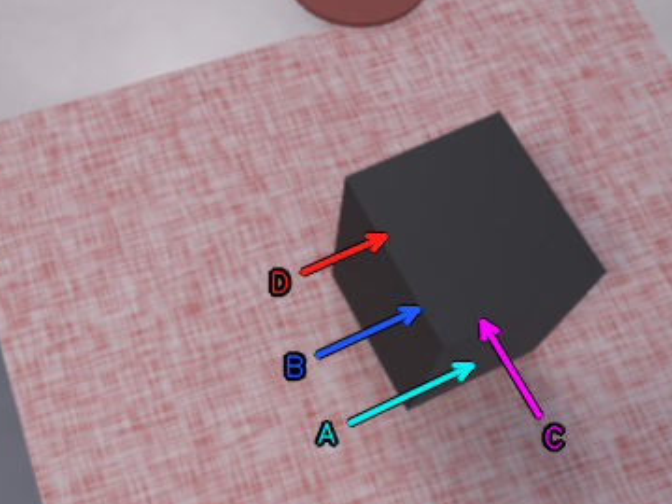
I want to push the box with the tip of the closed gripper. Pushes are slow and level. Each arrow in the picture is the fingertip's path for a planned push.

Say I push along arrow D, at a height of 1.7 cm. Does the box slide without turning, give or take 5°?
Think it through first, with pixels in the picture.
The push goes from (303, 272) to (384, 236).
In the picture, it goes mostly right.
The center of mass is at (449, 273). Projected to the push's height, it's at (437, 297).
The push's line passes above the center of mass.
Pushing right, above the center of mass, turns it clockwise.
Answer: No.
